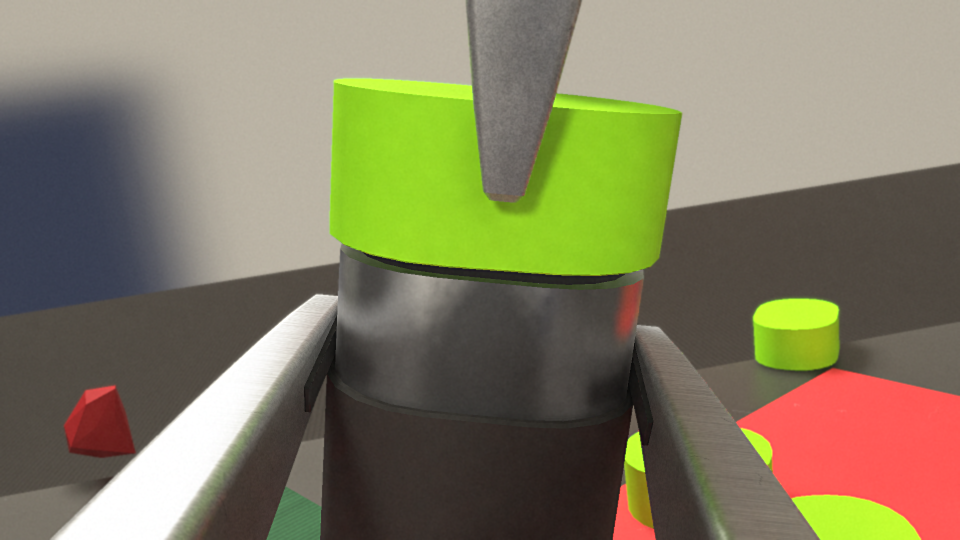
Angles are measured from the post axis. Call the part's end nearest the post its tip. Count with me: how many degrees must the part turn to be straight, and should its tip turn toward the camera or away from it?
2 degrees, toward the camera.
